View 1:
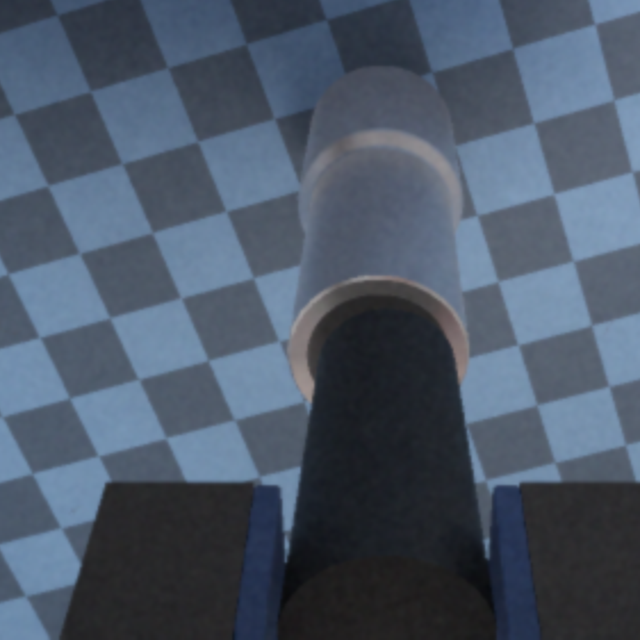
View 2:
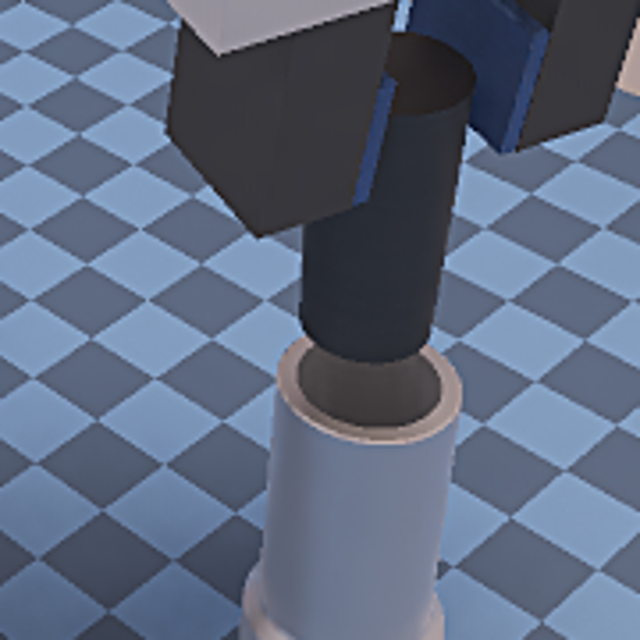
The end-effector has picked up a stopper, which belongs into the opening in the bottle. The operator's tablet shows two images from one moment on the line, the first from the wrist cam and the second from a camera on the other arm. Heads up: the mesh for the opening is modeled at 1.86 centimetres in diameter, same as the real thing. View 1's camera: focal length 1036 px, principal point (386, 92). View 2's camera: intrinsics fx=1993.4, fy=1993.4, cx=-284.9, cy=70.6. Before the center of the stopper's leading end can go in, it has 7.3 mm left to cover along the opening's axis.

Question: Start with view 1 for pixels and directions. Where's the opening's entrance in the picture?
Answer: (378, 356)
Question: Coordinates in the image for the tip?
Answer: (386, 368)
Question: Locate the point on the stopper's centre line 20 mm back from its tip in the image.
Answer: (386, 482)
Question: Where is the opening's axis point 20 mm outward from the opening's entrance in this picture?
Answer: (377, 461)
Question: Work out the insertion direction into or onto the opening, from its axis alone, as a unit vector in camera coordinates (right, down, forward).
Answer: [0.00, -0.34, 0.94]
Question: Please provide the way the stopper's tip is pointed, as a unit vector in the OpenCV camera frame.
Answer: [0.00, -0.34, 0.94]
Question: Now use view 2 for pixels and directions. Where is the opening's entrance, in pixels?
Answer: (368, 380)
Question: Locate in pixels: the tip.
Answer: (364, 320)
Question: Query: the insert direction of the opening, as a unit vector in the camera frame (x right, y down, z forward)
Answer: [0.09, 0.83, 0.54]
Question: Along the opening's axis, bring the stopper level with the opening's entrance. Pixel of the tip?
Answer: (360, 362)
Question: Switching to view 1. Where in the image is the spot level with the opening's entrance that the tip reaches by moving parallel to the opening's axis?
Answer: (386, 334)
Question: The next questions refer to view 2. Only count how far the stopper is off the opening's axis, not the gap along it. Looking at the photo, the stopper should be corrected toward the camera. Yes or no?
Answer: Yes
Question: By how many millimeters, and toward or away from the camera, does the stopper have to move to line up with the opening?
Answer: 3.3 mm toward the camera.
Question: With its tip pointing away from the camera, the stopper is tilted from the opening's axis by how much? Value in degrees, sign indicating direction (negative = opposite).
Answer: 0
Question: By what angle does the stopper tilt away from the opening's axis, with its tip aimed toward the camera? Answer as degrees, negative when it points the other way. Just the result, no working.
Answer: 0
